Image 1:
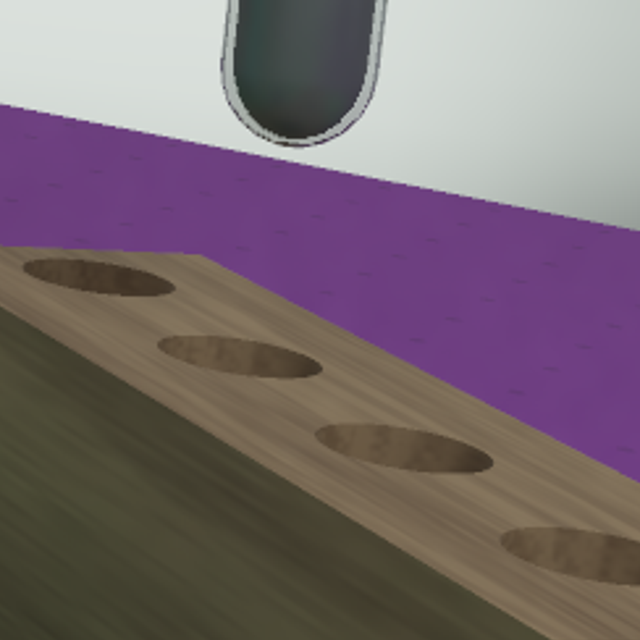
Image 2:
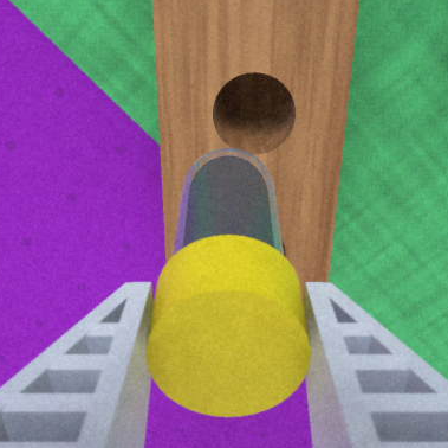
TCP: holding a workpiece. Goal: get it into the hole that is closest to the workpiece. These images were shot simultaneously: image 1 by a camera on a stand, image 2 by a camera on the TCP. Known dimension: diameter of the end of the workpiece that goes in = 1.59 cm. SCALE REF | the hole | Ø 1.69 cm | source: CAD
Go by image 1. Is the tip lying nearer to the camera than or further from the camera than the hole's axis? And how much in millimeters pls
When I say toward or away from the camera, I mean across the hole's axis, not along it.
6.1 mm further
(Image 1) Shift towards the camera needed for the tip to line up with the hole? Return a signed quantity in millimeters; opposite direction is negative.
6.1
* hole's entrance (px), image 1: (239,356)
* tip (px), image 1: (290,144)
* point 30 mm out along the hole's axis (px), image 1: (288,64)
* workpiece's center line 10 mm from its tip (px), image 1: (302,46)
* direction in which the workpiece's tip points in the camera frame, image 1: [-0.08, 0.95, 0.29]
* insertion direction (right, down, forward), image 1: [-0.12, 0.95, 0.30]
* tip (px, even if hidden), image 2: (228,176)
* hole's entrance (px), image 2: (254,115)
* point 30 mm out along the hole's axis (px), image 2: (253,172)
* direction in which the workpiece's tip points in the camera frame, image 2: [0.00, -0.57, 0.82]
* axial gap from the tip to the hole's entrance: 21.1 mm
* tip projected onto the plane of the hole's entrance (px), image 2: (232,136)
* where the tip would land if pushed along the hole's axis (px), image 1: (256,346)
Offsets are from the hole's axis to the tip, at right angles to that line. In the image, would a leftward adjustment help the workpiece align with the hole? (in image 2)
No
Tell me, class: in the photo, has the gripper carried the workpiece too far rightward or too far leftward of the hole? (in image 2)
It has carried it too far leftward.
